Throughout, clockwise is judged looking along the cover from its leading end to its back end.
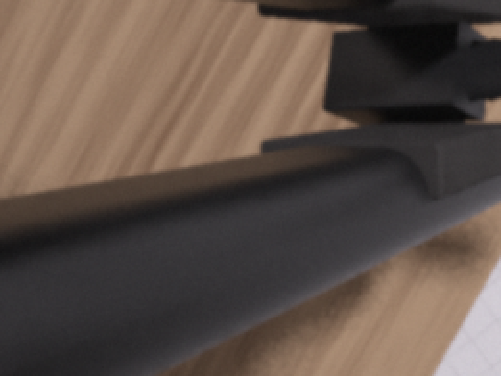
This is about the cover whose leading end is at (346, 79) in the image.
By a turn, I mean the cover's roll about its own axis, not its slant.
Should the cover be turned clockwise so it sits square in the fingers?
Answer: yes
